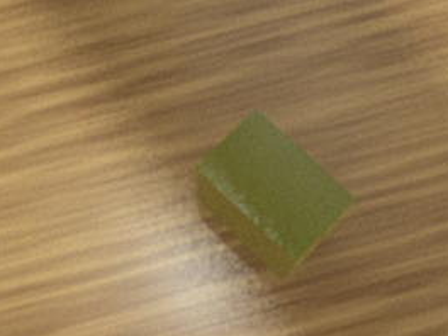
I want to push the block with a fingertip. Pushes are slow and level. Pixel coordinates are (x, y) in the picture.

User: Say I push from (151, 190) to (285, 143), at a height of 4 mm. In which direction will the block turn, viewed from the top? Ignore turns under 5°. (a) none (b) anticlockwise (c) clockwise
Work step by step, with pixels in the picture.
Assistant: In the picture, it goes mostly right.
The center of mass is at (270, 199). Projected to the push's height, it's at (267, 210).
The push's line passes above the center of mass.
Pushing right, above the center of mass, turns it clockwise.
Answer: c
